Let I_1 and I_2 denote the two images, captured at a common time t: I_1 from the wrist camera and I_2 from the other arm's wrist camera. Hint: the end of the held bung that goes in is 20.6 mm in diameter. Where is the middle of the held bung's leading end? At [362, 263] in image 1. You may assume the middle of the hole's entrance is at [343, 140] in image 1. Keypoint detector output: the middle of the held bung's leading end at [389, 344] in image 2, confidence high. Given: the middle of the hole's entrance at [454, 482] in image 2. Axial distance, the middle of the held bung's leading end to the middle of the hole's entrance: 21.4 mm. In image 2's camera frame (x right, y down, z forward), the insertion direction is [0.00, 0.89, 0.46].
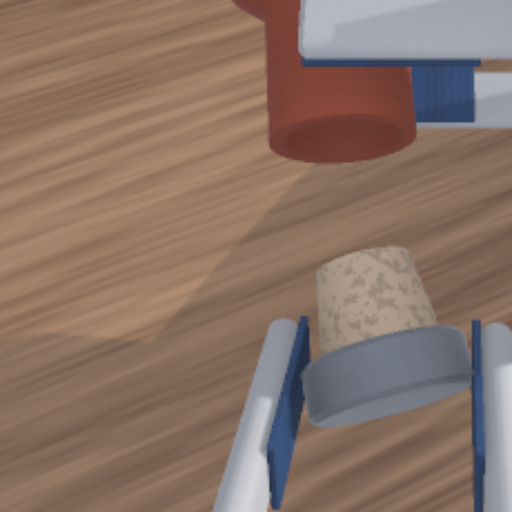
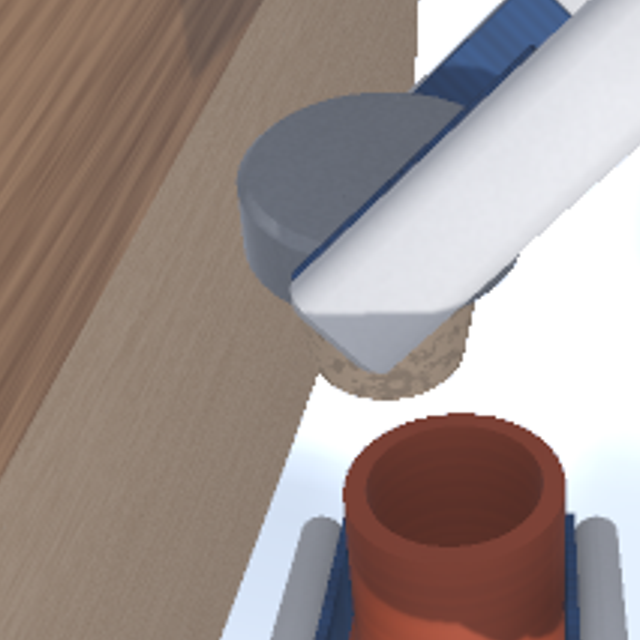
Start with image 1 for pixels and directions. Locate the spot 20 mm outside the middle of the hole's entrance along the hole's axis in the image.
[350, 249]

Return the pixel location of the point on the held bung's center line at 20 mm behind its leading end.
[388, 375]

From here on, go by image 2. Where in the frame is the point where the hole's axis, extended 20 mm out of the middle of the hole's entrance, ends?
[449, 346]

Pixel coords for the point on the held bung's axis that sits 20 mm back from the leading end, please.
[384, 202]

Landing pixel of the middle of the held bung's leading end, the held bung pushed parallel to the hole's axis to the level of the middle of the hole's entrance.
[398, 491]

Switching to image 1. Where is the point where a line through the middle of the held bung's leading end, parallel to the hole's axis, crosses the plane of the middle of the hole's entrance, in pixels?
[355, 150]

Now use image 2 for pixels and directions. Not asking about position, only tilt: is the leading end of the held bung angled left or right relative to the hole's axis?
left

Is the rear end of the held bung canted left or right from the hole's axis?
right

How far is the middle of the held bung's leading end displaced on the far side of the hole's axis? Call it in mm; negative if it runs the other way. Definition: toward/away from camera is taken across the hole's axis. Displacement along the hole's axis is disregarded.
-0.7

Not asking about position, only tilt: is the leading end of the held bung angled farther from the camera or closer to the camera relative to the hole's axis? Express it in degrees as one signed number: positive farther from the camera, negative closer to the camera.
9
